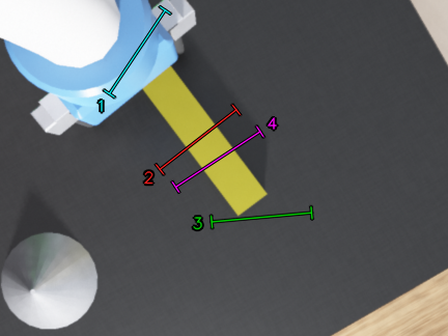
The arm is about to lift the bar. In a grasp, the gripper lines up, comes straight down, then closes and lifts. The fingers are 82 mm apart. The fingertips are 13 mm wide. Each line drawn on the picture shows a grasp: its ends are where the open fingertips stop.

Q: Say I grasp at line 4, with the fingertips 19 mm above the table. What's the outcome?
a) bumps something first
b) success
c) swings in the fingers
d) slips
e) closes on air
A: b
